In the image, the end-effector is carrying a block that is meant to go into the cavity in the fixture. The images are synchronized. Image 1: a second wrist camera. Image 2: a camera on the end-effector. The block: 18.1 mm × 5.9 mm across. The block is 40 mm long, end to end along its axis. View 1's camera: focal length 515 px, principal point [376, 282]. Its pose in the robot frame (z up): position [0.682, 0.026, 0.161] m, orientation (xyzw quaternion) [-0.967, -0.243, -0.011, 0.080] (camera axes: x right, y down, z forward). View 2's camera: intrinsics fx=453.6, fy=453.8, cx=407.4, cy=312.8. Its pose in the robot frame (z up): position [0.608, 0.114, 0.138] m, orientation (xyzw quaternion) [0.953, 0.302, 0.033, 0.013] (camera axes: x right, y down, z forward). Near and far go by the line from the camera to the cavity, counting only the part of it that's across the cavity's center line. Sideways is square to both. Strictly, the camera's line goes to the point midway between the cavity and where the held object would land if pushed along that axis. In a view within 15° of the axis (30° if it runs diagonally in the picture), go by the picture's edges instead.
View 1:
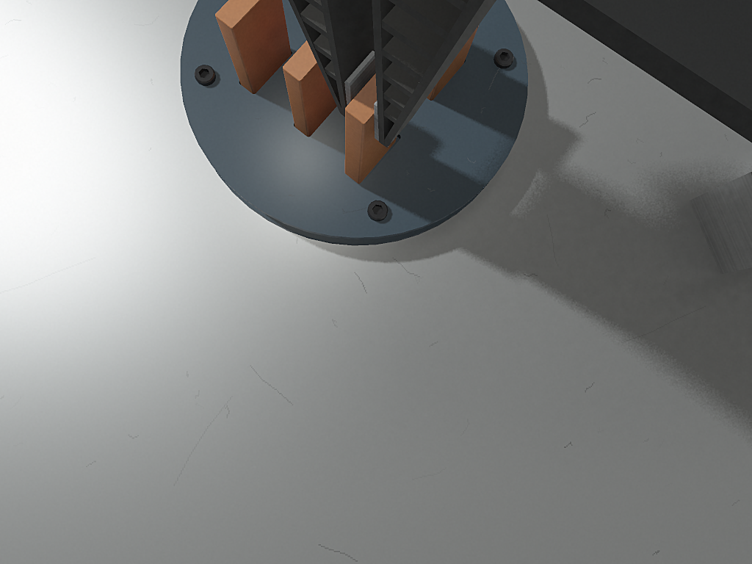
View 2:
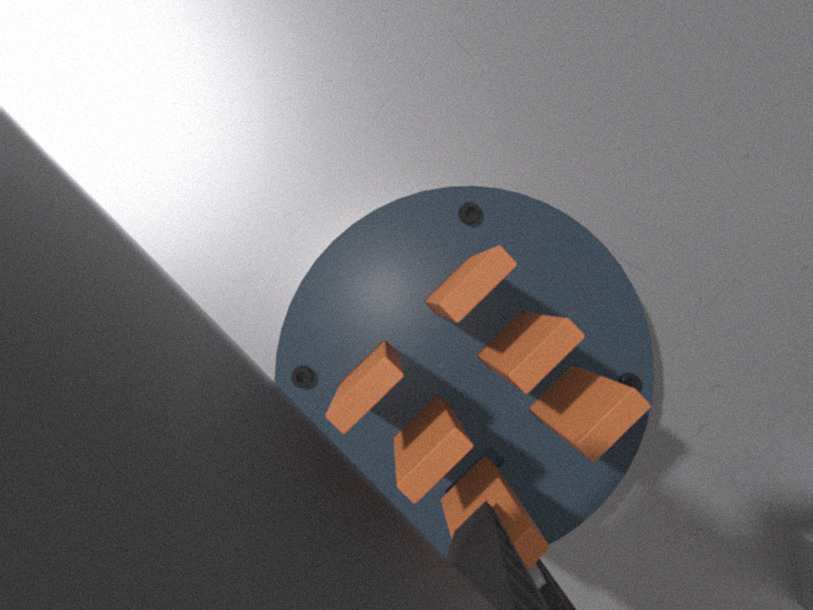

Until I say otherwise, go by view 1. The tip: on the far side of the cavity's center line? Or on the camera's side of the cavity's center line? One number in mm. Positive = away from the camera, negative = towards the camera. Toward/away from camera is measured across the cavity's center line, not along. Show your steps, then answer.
View 1: tip at [370, 156], cavity at [375, 152]
View 2: tip at [469, 484], cavity at [474, 476]
Let g be the gap along the axis, d the offset away from view 1's camera, and s the offset to the right in view 1
s ≈ -1.2 mm
In view 1 it looks -1.5 mm out along the axis: 0.39 g + 0.92 d + 0.01 s = -1.5
In view 2 it looks 1.3 mm out along the axis: 0.42 g - 0.68 d + 0.6 s = 1.3
Solving: g = 1.3 mm, d = -2.2 mm
Answer: -2.2

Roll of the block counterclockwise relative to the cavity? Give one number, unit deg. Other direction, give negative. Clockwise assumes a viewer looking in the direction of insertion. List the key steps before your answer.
Across its tip, its midline runs from [362, 150] to [377, 162]
Matched to the cavity, that would run from [362, 150] to [377, 162]
So it's rolled about 0°
Answer: 0
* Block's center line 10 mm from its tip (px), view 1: [372, 143]
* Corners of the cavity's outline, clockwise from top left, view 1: [385, 123], [402, 136], [364, 181], [347, 168]
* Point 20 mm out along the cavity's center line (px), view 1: [379, 122]
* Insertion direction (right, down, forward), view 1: [-0.06, 0.15, 0.99]
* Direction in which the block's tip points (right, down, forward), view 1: [-0.06, 0.15, 0.99]
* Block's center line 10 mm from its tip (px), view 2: [477, 500]
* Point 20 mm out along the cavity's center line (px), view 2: [491, 509]
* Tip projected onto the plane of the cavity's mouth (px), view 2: [468, 482]
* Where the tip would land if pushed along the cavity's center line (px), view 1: [370, 158]
